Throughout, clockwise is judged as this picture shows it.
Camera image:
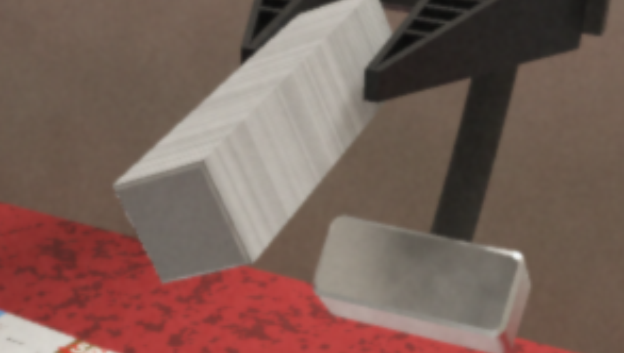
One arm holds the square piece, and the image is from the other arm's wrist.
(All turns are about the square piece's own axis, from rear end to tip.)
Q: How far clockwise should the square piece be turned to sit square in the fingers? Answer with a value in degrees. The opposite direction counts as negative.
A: +26
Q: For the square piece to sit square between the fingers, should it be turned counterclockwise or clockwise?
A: Clockwise
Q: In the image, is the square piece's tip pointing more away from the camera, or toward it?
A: Toward
